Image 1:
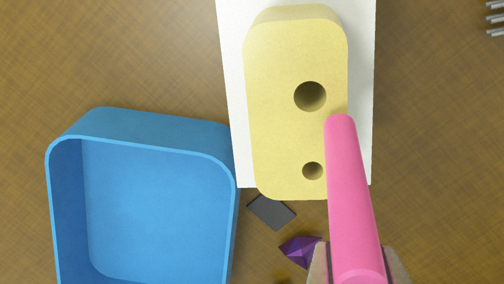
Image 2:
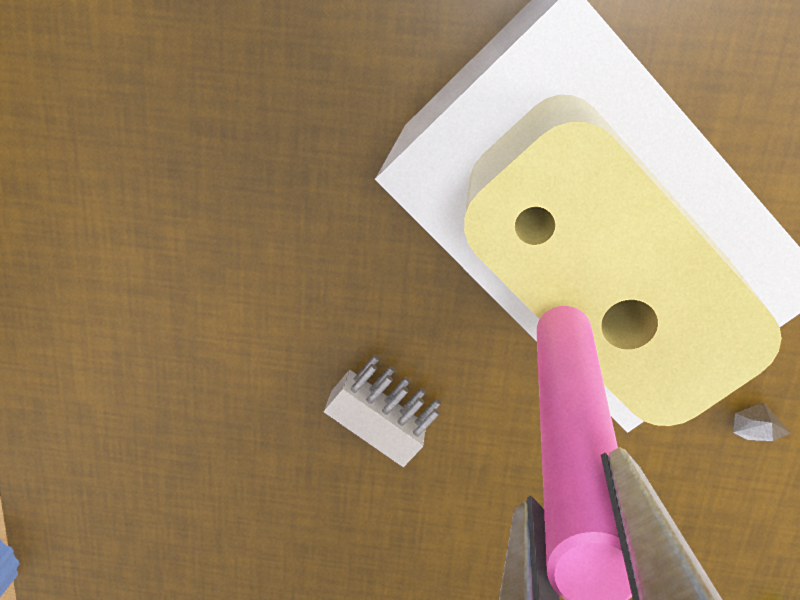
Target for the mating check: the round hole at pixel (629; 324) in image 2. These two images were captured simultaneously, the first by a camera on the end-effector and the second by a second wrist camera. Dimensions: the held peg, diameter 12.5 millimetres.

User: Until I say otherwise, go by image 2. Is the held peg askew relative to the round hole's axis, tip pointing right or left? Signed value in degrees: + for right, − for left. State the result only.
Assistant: 1

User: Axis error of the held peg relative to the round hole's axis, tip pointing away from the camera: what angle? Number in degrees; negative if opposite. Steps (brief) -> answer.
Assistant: Tip at (563, 329)
50 mm back along its center line: (578, 441)
If it were straight, that would be at (585, 453)
The difference has a component of 13.5 px closer to the camera
At about 4.93 px/mm, that's 13.5 / 4.93 = 2.7 mm
Its back end leans asin(2.7 / 50) = 3° that way, so its tip points farther from the camera
Final answer: 3

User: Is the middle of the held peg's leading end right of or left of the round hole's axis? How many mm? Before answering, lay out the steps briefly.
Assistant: Tip at (563, 329), round hole at (629, 324)
Gap along the axis ≈ 4.8 mm
Pushed straight in, it lands at (562, 320)
Its miss has a component of 64.0 px left
Scale that way ≈ 4.35 px/mm
Offset = 64.0 / 4.35 = 14.7 mm
Final answer: 14.7 mm left

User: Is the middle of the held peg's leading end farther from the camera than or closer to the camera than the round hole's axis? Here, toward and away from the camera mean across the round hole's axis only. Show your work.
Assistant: Image 2: tip at (563, 329), round hole at (629, 324)
Image 1: tip at (339, 126), round hole at (310, 96)
Let g be the gap along the axis, d the offset away from image 2's camera, and s the offset to the right in image 2
s ≈ -14.7 mm
In image 2 it looks -3.7 mm out along the axis: 0.45 g + 0.89 d + 0.08 s = -3.7
In image 1 it looks 12.2 mm out along the axis: 0.34 g - 0.84 d - 0.42 s = 12.2
Solving: g = 4.8 mm, d = -5.2 mm
Final answer: closer

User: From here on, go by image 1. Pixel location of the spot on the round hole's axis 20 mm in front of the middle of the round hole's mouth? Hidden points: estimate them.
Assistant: (310, 115)

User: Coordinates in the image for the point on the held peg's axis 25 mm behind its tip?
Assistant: (343, 159)

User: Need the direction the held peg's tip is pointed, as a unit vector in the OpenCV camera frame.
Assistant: [0.11, -0.48, 0.87]

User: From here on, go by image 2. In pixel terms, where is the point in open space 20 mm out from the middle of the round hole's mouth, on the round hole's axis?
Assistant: (644, 365)

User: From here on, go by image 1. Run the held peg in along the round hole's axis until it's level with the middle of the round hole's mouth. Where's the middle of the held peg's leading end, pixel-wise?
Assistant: (338, 122)
